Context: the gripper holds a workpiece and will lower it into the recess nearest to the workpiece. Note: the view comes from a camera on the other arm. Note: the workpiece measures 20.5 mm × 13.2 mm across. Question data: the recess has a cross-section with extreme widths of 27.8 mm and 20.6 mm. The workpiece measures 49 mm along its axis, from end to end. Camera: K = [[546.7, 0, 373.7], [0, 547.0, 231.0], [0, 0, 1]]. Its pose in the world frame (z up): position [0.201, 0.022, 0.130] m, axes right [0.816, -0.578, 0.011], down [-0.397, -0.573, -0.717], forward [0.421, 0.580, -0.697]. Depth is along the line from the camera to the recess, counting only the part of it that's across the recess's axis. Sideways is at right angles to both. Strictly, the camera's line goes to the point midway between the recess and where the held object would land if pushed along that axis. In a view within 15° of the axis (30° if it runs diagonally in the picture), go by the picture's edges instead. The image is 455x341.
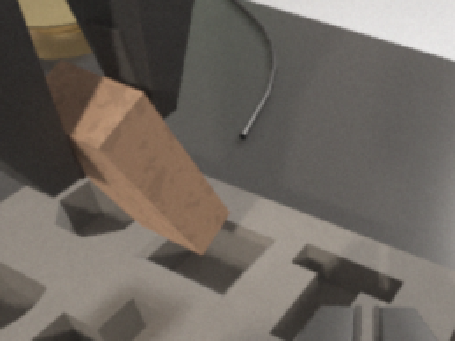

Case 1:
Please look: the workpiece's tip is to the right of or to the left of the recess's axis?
left
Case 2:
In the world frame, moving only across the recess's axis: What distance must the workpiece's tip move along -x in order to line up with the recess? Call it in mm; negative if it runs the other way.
-3.5
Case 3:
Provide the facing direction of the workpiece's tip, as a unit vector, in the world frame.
[0.29, 0.23, -0.93]
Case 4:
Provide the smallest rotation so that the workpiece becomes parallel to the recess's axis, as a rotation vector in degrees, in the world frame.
[-13, 17, 0]
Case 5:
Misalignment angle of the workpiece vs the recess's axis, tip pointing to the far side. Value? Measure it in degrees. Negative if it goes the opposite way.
+17
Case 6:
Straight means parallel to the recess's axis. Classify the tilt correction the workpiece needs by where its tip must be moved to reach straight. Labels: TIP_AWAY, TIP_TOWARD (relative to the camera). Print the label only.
TIP_TOWARD
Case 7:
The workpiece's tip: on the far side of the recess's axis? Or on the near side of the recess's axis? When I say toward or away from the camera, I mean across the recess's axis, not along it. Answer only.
near side
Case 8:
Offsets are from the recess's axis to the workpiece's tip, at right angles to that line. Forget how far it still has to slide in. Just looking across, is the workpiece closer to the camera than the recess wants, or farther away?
closer
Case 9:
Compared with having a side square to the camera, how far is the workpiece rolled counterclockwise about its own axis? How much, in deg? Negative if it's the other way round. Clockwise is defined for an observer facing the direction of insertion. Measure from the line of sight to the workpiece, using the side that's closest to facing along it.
+19
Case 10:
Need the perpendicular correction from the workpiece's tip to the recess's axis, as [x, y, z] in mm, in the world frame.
[3.5, 2.1, 0.0]
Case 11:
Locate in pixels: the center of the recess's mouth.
[206, 248]
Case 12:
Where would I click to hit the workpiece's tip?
[185, 219]
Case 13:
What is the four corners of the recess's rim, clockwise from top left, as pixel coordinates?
[143, 254], [192, 211], [266, 242], [221, 290]
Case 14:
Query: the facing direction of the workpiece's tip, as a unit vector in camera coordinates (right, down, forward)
[0.09, 0.42, 0.90]
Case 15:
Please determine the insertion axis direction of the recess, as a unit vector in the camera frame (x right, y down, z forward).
[-0.01, 0.72, 0.70]
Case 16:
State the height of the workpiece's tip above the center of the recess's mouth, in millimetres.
14.9 mm
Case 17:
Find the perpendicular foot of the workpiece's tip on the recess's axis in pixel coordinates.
[194, 209]
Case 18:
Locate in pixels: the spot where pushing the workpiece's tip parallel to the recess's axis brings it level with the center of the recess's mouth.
[197, 257]
